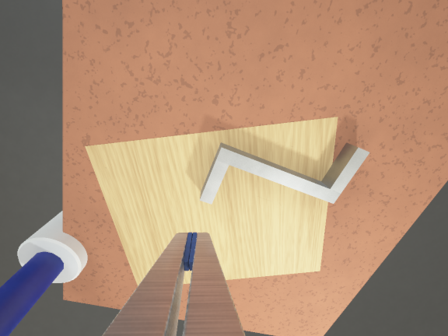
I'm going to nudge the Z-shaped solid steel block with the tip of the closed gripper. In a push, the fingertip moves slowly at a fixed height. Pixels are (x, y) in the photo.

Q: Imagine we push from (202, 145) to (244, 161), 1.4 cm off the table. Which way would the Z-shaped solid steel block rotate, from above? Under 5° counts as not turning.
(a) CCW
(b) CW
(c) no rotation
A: c
